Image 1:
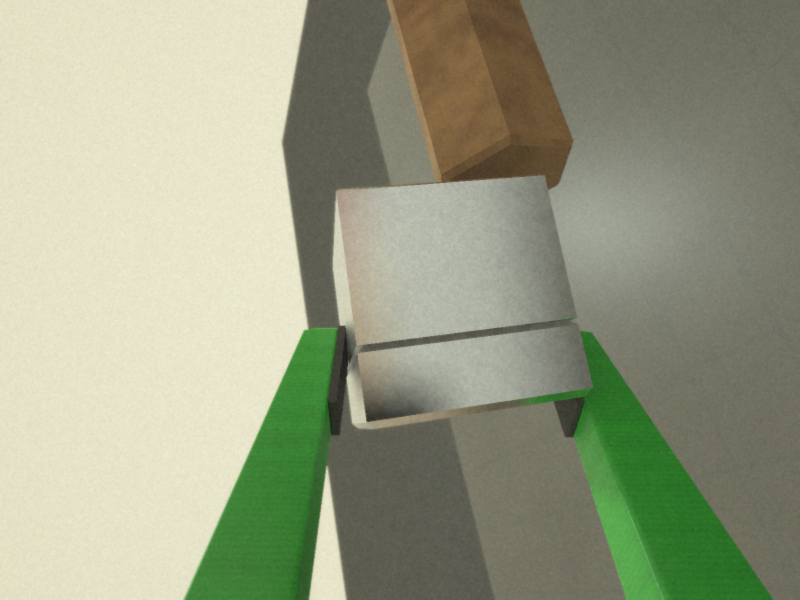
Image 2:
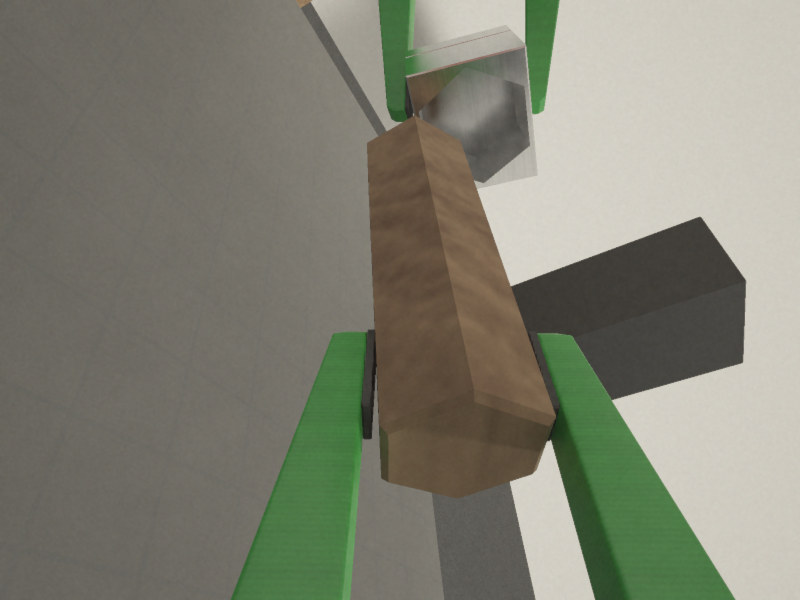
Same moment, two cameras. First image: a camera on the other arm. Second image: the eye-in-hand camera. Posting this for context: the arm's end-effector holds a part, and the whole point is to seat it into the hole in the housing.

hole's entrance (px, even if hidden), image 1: (421, 226)
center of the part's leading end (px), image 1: (505, 183)
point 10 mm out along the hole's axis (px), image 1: (412, 173)
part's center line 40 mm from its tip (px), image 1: (453, 21)
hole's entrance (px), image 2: (475, 129)
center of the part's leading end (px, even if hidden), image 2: (412, 164)
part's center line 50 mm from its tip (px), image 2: (435, 290)
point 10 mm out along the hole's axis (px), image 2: (479, 142)
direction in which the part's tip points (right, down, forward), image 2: [-0.06, -0.67, 0.74]
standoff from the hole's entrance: 7.9 mm
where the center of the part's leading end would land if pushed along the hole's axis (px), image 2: (412, 153)
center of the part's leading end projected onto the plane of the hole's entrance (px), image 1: (513, 223)

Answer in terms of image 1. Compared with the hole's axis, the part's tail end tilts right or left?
left

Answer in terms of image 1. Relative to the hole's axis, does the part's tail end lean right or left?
left

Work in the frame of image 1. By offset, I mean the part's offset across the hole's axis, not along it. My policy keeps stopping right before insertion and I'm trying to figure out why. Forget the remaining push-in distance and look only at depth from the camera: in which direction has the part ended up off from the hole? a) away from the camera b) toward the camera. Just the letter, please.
a

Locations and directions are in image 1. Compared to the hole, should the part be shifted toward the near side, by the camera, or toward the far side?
Toward the near side, 8.3 mm.

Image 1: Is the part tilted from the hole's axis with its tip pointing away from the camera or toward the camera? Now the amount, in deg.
toward, 6 deg

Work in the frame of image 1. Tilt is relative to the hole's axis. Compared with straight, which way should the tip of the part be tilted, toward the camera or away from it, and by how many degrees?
Away from the camera, 6°

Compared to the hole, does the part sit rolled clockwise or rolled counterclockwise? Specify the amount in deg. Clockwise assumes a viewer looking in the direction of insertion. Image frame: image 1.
clockwise, 14 deg
